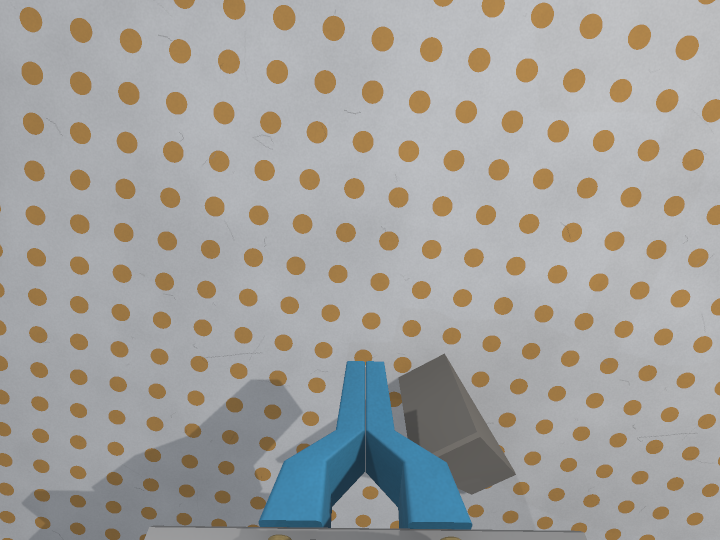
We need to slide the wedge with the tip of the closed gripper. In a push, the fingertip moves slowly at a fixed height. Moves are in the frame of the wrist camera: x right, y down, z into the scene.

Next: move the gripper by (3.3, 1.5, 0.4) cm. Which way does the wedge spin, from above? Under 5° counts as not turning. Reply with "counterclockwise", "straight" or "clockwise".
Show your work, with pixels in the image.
The push goes from (365, 384) to (461, 425).
In the image, it goes mostly right.
The center of mass is at (456, 434). Projected to the push's height, it's at (467, 467).
The push's line passes above the center of mass.
Pushing right, above the center of mass, turns it clockwise.
Answer: clockwise
